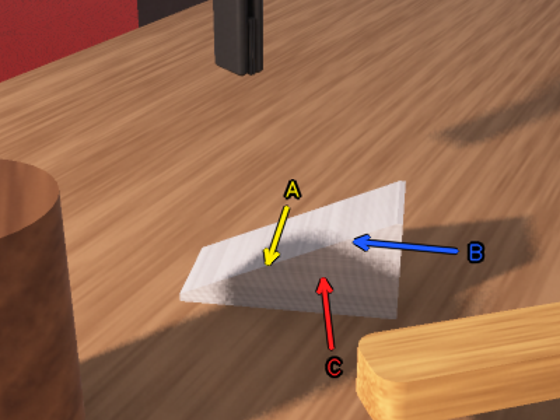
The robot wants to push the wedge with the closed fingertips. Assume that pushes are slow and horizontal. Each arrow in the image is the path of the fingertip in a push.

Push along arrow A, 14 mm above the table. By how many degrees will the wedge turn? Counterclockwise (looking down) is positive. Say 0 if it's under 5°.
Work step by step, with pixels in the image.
The push goes from [286, 207] to [268, 262].
In the image, it goes mostly down.
The center of mass is at [323, 257]. Projected to the push's height, it's at [323, 252].
The push's line passes left of the center of mass.
Pushing down, left of the center of mass, turns it counterclockwise.
Answer: 51
